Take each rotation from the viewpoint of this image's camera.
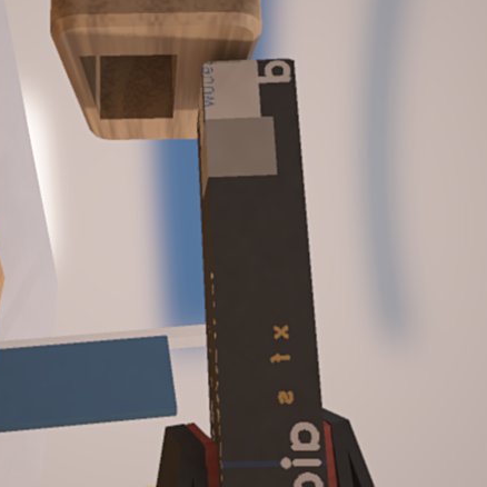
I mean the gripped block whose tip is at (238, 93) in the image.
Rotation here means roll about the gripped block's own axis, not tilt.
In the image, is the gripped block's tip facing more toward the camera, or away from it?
away
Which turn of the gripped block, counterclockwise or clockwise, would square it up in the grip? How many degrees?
13.9° clockwise
